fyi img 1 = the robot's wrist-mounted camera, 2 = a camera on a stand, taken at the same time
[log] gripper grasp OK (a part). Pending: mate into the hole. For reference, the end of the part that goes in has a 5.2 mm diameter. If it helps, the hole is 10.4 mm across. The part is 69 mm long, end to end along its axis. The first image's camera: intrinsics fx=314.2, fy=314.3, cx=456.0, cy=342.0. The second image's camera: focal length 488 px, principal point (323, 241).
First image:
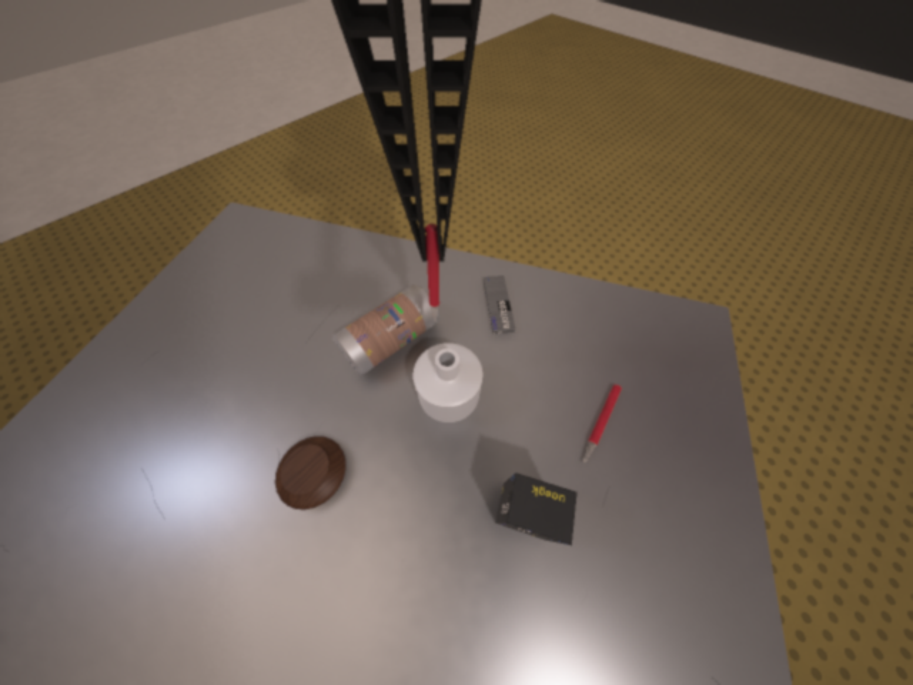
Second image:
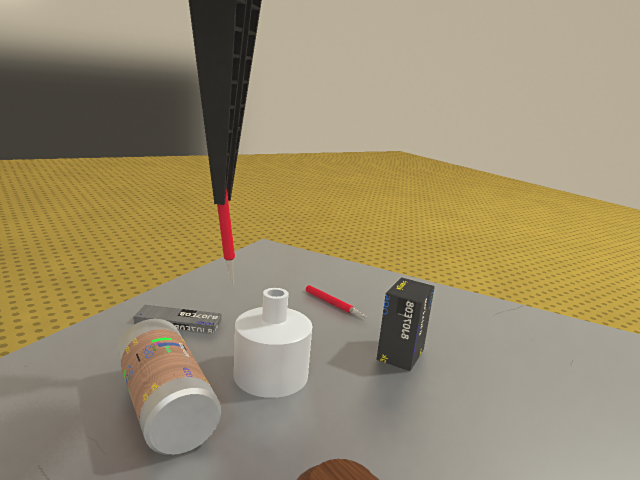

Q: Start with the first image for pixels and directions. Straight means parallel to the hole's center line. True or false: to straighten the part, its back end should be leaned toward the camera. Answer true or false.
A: true
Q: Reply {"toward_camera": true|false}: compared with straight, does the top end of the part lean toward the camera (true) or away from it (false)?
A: {"toward_camera": false}
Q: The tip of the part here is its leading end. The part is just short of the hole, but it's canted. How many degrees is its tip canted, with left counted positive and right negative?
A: +3°
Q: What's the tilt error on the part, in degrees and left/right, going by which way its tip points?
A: 3° left
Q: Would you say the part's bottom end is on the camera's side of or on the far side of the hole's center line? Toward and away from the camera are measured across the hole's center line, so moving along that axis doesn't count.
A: far side
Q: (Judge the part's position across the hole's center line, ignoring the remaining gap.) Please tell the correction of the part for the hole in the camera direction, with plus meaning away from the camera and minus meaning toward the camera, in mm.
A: -25.4 mm
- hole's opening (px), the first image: (447, 359)
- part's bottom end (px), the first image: (435, 322)
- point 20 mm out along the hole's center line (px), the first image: (446, 343)
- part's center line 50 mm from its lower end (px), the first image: (432, 258)
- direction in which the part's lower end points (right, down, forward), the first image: [-0.03, 0.63, 0.78]
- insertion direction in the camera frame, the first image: [0.00, 0.50, 0.87]
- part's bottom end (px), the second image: (232, 284)
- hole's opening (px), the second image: (275, 293)
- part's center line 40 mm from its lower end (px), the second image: (224, 220)
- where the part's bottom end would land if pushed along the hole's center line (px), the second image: (232, 292)
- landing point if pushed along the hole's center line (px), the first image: (435, 326)
